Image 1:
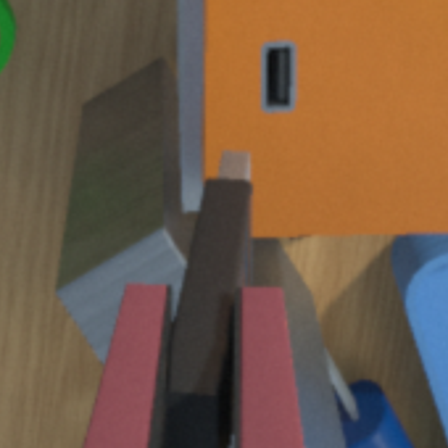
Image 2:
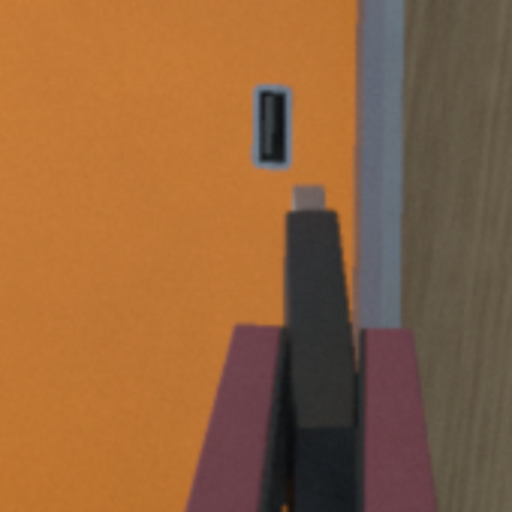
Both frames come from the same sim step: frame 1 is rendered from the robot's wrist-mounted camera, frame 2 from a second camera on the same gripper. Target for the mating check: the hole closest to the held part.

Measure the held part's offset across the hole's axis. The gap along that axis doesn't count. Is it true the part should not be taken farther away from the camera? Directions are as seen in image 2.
No
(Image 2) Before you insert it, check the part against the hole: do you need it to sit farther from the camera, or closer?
Farther
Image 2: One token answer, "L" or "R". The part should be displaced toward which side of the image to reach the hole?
L
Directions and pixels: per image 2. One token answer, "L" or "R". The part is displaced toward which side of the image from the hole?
R
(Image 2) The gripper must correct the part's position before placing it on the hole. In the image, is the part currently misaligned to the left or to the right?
To the right
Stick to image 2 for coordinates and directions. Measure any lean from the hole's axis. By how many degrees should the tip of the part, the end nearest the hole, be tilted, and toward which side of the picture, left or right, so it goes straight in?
9° to the right
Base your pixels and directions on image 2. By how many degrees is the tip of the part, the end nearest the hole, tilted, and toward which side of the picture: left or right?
9° to the left
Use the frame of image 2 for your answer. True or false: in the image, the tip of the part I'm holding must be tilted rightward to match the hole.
True
